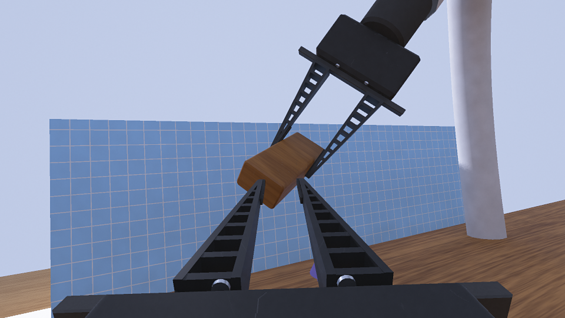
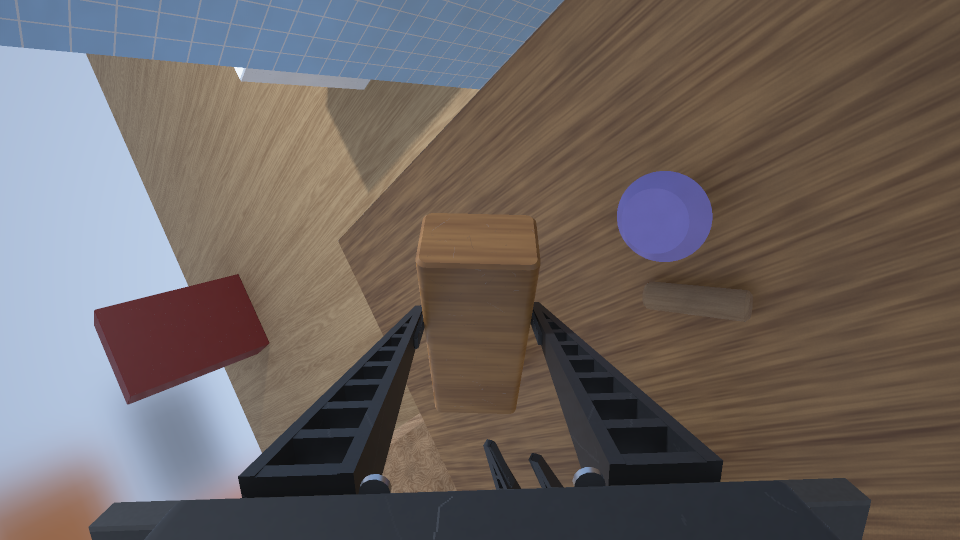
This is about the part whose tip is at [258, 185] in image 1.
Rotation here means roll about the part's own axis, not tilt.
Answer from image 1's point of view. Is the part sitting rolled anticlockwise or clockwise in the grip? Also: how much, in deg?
2.7° anticlockwise

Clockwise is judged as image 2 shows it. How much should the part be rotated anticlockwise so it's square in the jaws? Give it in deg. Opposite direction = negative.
2.7
